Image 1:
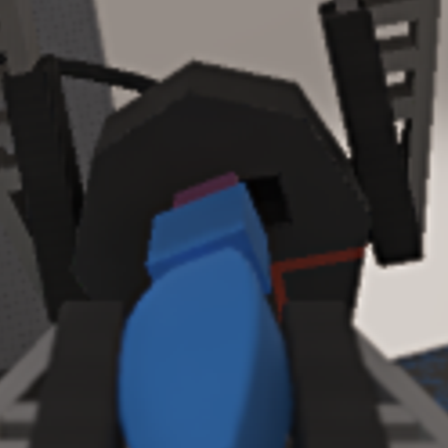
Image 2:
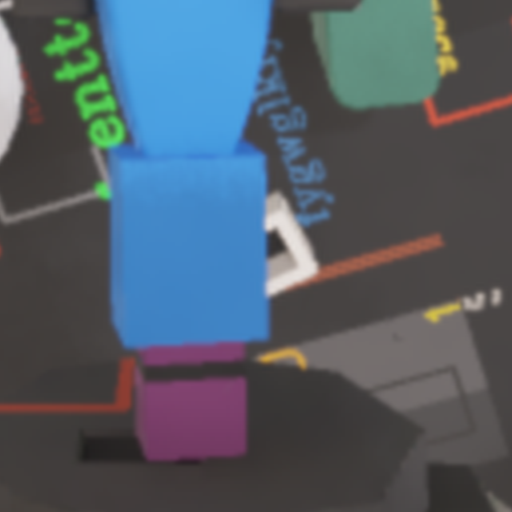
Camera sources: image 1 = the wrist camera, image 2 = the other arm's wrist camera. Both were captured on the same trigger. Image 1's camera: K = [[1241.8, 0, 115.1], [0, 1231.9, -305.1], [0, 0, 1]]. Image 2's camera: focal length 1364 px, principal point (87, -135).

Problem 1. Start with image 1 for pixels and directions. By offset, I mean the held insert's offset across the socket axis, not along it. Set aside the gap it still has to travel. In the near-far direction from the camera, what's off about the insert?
It's too near the camera.

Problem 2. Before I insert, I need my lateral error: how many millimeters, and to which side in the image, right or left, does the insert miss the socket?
4.3 mm, left

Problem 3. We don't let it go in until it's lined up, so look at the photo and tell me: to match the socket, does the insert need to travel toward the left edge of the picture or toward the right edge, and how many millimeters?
Toward the right edge, 4.3 mm

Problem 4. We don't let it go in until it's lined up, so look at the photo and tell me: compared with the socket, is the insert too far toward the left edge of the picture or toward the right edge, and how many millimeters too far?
Toward the left edge, 4.3 mm

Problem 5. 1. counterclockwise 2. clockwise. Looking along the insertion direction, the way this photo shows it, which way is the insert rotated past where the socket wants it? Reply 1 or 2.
1

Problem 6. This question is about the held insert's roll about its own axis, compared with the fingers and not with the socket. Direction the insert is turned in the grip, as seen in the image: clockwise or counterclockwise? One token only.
counterclockwise

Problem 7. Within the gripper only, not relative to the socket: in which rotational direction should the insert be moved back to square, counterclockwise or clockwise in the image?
Clockwise
